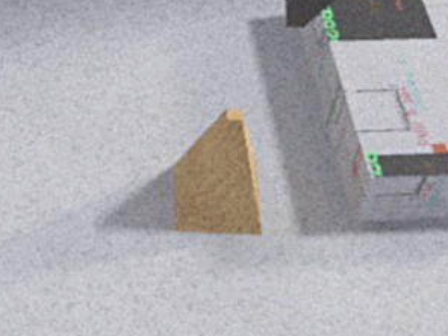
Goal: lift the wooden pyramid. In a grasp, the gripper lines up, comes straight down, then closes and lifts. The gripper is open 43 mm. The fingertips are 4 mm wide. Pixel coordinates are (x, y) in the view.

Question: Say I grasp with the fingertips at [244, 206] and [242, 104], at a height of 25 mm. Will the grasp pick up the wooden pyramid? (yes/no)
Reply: yes
